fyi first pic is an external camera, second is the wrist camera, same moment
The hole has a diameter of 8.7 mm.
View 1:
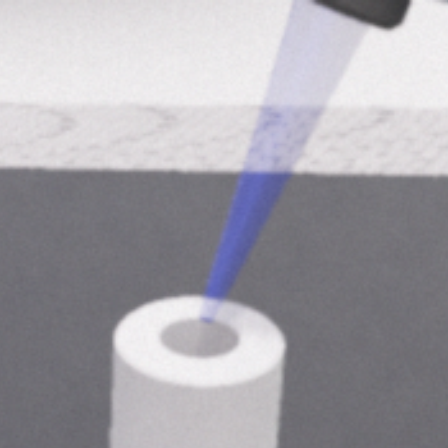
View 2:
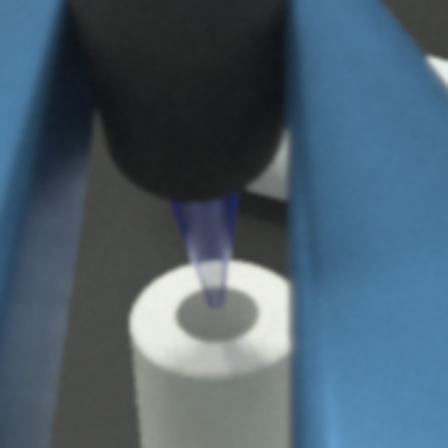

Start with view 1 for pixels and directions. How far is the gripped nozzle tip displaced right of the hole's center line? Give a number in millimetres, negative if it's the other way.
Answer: 0.5

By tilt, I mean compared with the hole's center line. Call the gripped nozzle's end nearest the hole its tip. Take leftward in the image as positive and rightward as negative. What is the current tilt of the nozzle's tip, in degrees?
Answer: 19°

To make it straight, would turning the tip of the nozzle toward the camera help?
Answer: No

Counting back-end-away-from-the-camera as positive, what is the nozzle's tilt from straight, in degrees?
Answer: 19 degrees
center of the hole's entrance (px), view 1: (199, 338)
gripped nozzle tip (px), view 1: (205, 319)
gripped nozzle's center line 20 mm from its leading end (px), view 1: (279, 139)
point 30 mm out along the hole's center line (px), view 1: (214, 70)
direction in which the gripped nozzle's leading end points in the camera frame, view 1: [-0.36, 0.87, 0.32]
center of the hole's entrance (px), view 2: (217, 313)
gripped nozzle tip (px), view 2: (216, 302)
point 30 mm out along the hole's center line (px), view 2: (204, 56)
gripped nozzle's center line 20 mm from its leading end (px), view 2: (205, 210)
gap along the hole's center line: 2.0 mm
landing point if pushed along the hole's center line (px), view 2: (216, 317)
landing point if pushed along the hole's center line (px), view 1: (204, 336)
